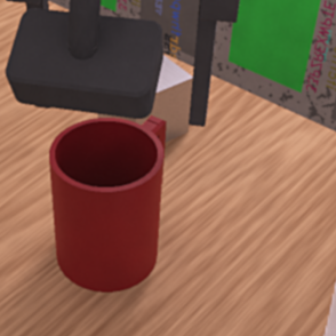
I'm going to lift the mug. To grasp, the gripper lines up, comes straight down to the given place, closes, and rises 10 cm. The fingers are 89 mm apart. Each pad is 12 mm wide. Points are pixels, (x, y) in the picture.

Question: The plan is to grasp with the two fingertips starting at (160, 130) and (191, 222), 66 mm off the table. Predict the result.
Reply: A finger hits the mug on the way in.
